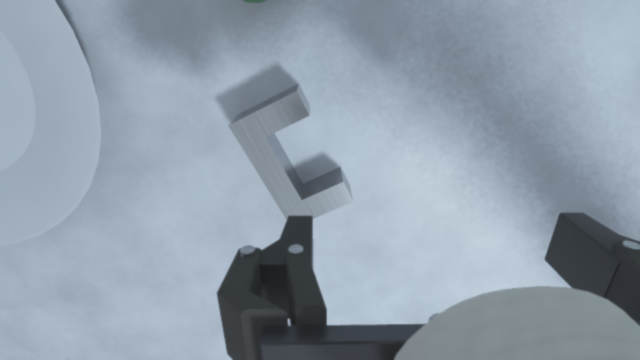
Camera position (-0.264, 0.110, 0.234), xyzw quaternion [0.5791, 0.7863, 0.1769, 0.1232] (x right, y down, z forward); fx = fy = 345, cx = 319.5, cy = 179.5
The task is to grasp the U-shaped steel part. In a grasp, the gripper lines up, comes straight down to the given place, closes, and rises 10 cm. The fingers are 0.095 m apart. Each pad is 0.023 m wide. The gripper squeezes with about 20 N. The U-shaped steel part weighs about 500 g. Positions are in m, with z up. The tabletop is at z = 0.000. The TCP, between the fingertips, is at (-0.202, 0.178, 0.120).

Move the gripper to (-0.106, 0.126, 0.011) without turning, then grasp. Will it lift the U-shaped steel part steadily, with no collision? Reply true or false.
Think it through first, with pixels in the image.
Open fingertips: (213, 241) and (335, 240)
Their height above the table: 0.011 m
Way in: clear.
Between the pads: nothing. They close 0.010 m to the side of it.
Answer: false

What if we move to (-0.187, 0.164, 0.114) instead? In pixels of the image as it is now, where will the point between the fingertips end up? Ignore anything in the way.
(383, 251)

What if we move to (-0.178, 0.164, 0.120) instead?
(377, 276)
